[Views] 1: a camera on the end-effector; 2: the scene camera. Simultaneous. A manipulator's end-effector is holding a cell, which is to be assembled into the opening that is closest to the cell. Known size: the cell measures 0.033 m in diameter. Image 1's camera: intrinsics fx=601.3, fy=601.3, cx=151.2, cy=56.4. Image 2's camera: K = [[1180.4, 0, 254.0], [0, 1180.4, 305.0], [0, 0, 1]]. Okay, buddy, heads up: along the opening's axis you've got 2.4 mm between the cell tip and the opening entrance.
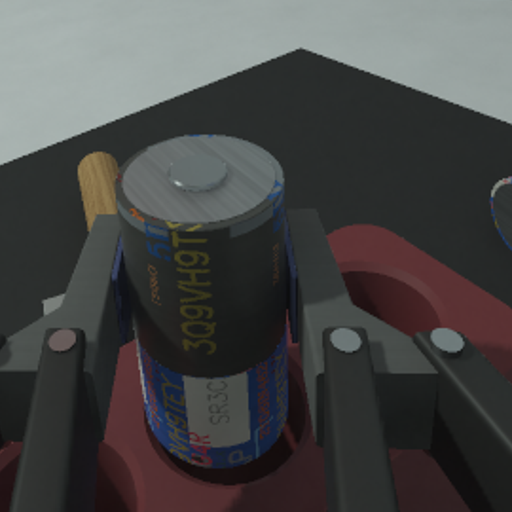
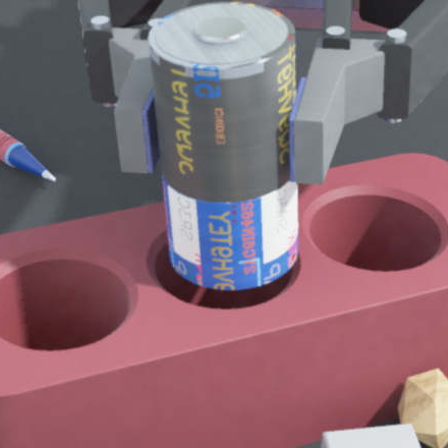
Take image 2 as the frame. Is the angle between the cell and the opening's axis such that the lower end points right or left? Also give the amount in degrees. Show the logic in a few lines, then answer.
Lower end at (233, 251)
50 mm back along its center line: (223, 76)
If it were straight, that would be at (239, 77)
The difference has a component of 15.6 px left
At about 4.35 px/mm, that's 15.6 / 4.35 = 3.6 mm
Its top leans asin(3.6 / 50) = 4° that way, so its lower end points right
Final answer: 4 degrees right
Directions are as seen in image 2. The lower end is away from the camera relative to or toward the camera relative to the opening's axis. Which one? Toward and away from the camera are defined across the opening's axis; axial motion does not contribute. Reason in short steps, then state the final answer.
Image 2: lower end at (233, 251), opening at (223, 259)
Image 1: lower end at (215, 398), opening at (226, 400)
Let g be the gap along the axis, d the offset away from image 2's camera, and s the offset to the right in image 2
s ≈ 2.5 mm
In image 2 it looks 2.3 mm out along the axis: 0.79 g + 0.61 d = 2.3
In image 1 it looks 0.9 mm out along the axis: 0.62 g - 0.78 d - 0.03 s = 0.9
Solving: g = 2.4 mm, d = 0.7 mm
Final answer: away
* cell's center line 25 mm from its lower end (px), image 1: (209, 316)
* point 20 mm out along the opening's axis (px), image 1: (215, 337)
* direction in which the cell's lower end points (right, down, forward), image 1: [0.10, 0.92, 0.37]
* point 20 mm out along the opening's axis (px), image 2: (225, 195)
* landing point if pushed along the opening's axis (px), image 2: (233, 258)
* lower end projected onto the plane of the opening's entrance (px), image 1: (216, 405)
